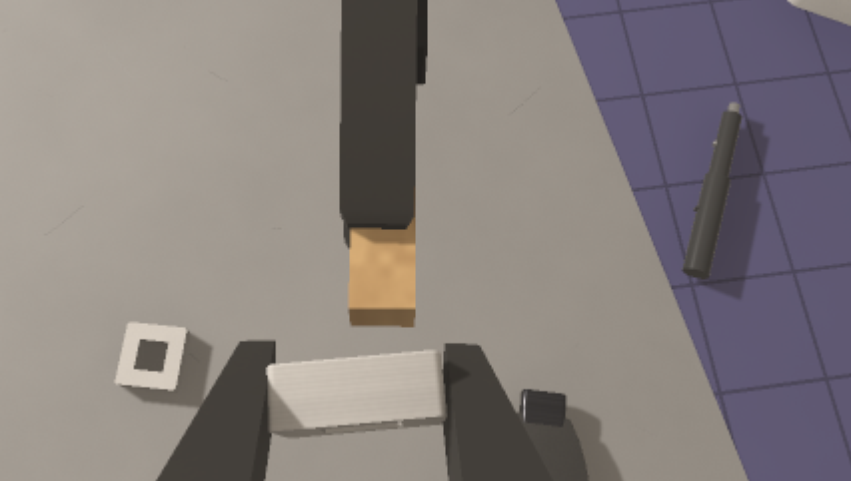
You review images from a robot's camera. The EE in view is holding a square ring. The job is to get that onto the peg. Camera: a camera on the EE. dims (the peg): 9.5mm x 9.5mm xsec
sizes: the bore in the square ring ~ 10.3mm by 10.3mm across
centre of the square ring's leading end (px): [357, 366]
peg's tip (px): [382, 317]
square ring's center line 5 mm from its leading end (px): [360, 405]
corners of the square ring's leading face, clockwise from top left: [265, 364], [440, 348], [436, 367], [286, 380]
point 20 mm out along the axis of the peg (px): [380, 464]
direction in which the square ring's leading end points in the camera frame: [-0.08, -0.92, 0.38]
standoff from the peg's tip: 9.3 mm
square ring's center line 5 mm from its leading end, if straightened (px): [356, 405]
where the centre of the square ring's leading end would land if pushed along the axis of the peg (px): [359, 296]
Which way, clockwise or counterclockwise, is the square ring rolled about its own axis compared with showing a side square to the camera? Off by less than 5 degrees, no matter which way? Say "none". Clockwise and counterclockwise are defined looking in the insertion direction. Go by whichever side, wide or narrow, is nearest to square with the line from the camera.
none
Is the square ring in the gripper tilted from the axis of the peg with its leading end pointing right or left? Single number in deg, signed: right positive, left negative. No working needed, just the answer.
-5
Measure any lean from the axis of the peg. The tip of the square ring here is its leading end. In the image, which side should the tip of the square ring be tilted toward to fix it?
Right
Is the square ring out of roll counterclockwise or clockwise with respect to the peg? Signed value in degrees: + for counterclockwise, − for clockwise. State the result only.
2
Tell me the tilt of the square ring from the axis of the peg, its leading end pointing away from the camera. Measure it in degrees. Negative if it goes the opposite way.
-7
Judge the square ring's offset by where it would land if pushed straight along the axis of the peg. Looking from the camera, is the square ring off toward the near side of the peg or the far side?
Near side
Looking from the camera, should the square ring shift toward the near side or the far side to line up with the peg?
Far side
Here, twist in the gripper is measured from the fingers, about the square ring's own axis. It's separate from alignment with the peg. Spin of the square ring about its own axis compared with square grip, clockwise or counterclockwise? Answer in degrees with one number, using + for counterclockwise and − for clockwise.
3
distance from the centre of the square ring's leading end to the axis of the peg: 10.6 mm
